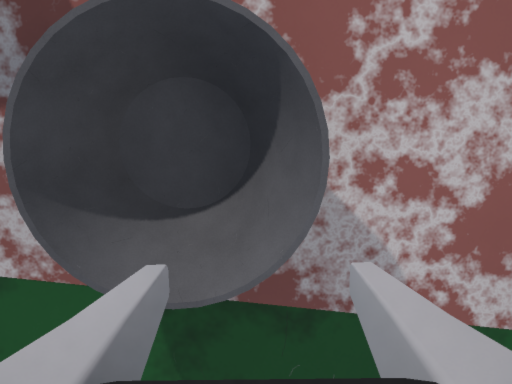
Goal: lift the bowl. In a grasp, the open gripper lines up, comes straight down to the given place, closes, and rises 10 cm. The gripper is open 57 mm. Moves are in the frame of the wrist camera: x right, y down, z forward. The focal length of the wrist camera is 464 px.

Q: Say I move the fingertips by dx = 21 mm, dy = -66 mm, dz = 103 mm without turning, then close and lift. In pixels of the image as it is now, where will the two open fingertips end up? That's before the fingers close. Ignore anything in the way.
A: (243, 121) and (349, 120)

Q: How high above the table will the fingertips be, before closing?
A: 37 mm

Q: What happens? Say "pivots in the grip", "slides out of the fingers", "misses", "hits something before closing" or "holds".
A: pivots in the grip

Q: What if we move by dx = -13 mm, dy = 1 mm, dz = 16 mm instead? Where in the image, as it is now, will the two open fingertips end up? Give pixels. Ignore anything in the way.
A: (139, 273) and (302, 271)

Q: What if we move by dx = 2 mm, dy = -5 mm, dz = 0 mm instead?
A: (173, 262) and (354, 260)

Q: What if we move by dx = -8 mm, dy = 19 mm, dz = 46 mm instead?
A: (171, 303) and (308, 301)

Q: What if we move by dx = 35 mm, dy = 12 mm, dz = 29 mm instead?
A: (274, 298) and (426, 296)

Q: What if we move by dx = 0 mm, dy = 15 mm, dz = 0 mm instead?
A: (168, 326) and (349, 324)

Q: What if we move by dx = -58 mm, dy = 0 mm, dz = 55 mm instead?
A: (60, 255) and (191, 254)

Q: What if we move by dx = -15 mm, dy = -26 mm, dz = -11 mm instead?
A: (111, 197) and (307, 195)

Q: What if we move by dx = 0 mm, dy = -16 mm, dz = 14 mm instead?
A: (176, 226) and (341, 224)
